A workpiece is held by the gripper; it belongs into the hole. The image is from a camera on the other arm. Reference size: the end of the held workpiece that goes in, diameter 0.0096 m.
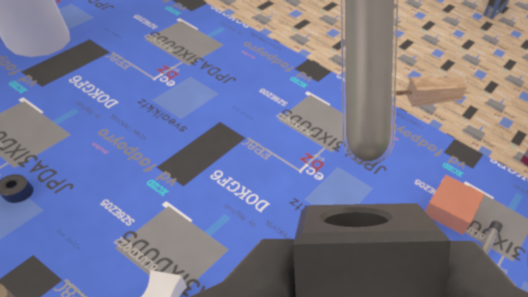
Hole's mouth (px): (355, 216)
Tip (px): (368, 164)
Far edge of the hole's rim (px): (356, 208)
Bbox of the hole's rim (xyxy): [324, 208, 388, 225]
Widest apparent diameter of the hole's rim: 64 px
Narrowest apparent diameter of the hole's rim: 17 px
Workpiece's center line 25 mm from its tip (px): (369, 15)
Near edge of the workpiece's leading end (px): (368, 165)
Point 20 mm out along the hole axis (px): (355, 109)
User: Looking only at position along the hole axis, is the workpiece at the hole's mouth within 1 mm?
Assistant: No
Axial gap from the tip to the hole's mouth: 10.0 mm
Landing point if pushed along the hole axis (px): (367, 216)
